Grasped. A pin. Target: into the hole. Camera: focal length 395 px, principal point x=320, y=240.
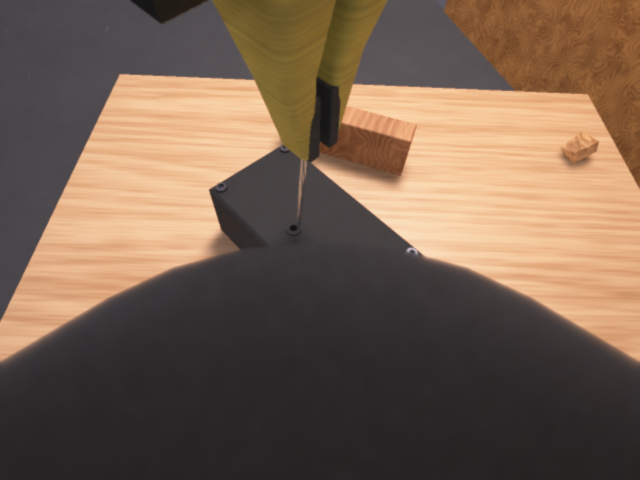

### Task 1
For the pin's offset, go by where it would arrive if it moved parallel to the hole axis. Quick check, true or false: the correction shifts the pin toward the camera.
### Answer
False
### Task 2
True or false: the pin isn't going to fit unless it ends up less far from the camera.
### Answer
False
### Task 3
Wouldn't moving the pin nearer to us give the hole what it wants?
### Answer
No
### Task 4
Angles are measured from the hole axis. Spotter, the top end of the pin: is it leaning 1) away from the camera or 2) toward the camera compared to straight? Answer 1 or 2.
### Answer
1
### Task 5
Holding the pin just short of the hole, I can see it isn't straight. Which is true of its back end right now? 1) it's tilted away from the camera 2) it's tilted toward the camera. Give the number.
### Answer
1
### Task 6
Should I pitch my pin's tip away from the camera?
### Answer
Yes.
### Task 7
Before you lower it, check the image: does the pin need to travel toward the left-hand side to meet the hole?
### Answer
Yes
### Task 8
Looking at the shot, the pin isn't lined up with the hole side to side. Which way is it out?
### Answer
Right
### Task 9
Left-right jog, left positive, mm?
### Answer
2.4 mm
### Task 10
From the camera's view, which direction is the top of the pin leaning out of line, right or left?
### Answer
Right
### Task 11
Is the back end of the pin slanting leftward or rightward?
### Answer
It slants rightward.
